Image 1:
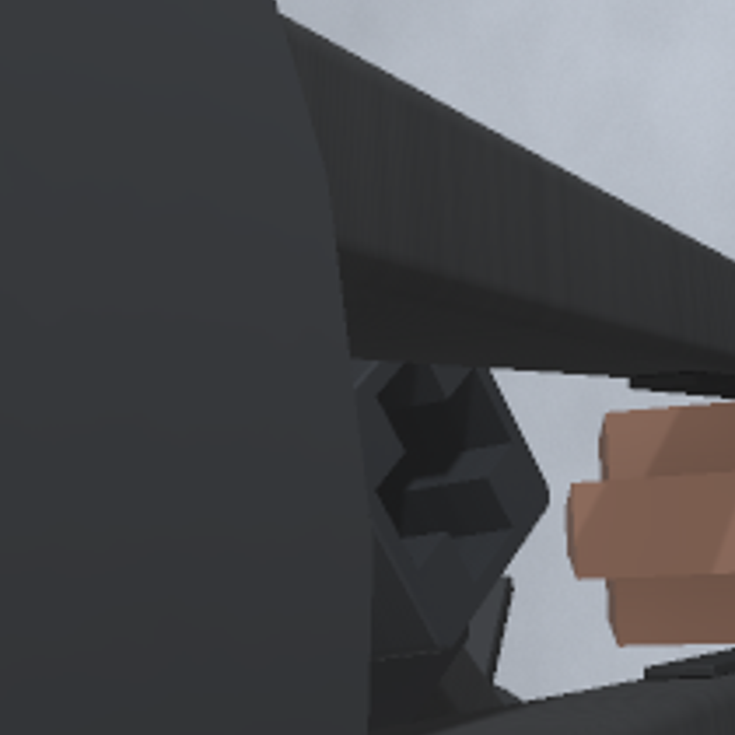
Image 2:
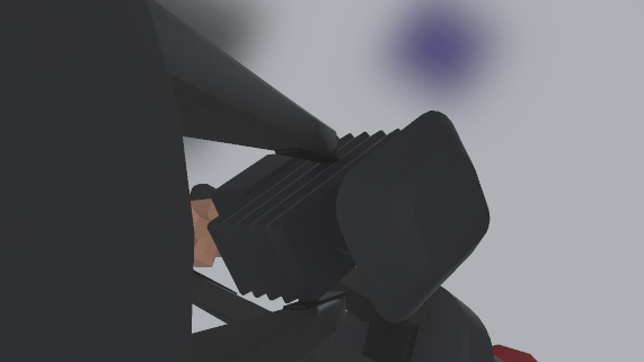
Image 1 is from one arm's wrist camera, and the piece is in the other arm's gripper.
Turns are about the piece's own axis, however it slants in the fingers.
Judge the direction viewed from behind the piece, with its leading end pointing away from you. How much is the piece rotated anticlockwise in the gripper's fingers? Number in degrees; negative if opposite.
29

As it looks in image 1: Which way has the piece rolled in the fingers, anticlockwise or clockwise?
clockwise

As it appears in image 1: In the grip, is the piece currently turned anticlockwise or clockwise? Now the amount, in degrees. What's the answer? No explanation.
29° clockwise
